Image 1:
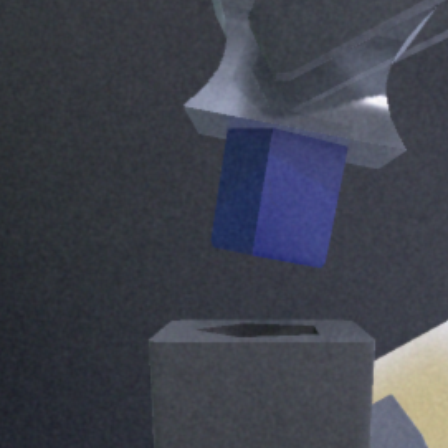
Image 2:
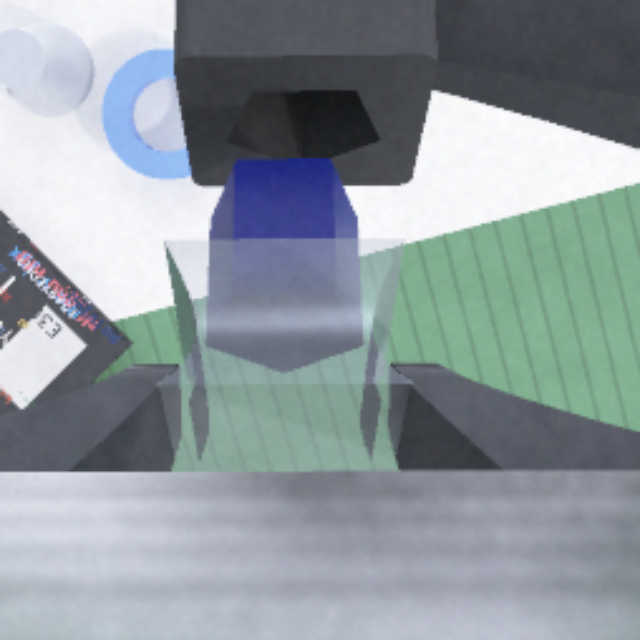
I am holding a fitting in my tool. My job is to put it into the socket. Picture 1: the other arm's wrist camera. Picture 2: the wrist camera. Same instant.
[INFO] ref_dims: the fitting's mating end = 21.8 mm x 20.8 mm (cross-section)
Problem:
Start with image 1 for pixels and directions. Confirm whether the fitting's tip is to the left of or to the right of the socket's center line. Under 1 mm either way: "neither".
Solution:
Right

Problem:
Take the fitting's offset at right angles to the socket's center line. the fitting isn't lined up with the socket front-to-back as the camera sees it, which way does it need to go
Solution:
forward, toward the camera

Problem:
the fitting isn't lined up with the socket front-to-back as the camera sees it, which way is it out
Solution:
back, away from the camera

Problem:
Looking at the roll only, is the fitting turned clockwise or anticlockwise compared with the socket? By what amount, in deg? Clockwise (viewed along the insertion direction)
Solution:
0.0°
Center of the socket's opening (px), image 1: x=262, y=329
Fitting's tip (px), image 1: x=271, y=258
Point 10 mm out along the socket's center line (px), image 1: x=262, y=273
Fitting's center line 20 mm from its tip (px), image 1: x=292, y=140
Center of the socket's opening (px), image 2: x=303, y=128
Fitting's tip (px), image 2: x=283, y=197
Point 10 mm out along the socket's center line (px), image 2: x=304, y=187
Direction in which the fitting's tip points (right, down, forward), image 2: [0.01, -0.88, 0.48]
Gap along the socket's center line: 13 mm
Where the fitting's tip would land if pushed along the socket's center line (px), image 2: x=283, y=122
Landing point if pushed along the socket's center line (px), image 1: x=271, y=327

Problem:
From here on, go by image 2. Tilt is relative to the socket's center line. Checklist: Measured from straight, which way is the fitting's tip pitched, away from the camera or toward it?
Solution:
The tip is pitched 10.2° away from the camera.
